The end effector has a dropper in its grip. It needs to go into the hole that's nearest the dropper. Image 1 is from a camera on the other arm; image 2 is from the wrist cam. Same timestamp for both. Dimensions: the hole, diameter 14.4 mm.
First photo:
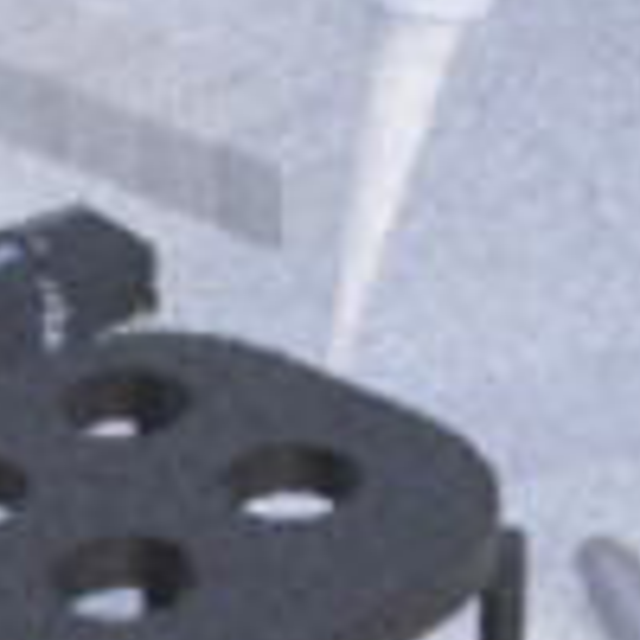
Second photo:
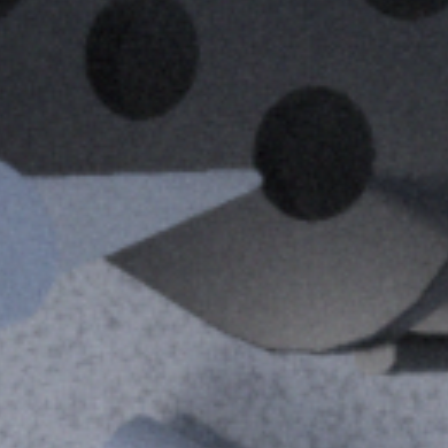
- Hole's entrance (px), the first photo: (290, 478)
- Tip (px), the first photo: (329, 366)
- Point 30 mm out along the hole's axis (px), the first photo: (286, 209)
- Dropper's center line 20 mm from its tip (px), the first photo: (371, 190)
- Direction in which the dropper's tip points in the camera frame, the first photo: [-0.17, 0.83, 0.54]
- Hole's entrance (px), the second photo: (313, 154)
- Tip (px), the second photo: (253, 179)
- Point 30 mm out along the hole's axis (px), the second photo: (157, 113)
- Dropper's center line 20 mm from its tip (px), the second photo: (140, 205)
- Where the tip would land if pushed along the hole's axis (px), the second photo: (315, 192)
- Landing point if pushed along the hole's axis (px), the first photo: (330, 481)
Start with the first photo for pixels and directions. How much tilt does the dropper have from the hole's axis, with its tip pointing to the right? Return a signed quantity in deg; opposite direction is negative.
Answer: -12
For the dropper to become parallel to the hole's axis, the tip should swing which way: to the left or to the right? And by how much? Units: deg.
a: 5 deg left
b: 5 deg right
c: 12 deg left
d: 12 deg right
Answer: d
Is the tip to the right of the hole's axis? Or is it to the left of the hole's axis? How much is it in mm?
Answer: 4.0 mm right
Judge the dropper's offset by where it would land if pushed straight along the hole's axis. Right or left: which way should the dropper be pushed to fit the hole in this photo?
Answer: It should be pushed to the left.
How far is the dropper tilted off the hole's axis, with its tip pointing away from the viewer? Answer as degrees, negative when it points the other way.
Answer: 3
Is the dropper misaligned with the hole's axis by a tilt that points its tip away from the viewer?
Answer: Yes
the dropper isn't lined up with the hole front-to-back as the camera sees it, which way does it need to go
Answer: back, away from the camera
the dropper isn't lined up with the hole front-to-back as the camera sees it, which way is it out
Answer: forward, toward the camera
